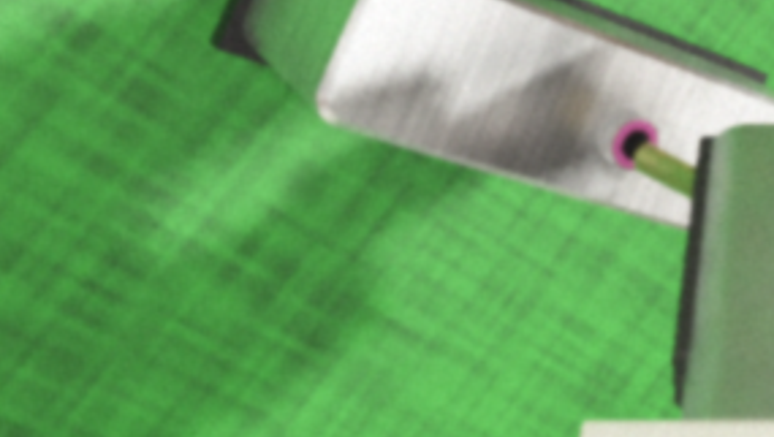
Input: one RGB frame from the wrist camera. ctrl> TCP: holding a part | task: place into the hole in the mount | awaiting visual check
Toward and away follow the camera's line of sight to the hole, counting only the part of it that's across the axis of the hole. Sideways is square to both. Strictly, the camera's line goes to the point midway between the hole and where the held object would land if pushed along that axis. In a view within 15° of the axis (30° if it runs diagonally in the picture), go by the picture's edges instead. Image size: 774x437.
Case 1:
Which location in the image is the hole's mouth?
[635, 144]

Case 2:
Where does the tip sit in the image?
[641, 155]

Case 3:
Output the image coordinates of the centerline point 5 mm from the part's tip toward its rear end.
[670, 171]

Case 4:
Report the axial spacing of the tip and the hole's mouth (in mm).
3 mm

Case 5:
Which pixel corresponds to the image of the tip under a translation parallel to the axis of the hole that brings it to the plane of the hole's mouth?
[630, 148]

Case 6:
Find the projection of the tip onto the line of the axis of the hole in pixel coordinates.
[647, 151]

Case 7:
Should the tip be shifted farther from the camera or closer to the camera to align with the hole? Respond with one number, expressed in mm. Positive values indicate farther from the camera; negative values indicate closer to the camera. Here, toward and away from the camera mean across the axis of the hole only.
0

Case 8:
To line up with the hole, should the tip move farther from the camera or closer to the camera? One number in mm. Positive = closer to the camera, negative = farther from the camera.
0

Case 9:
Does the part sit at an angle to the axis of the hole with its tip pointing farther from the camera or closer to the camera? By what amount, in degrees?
closer, 20°

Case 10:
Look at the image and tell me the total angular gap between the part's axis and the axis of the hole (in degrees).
21°
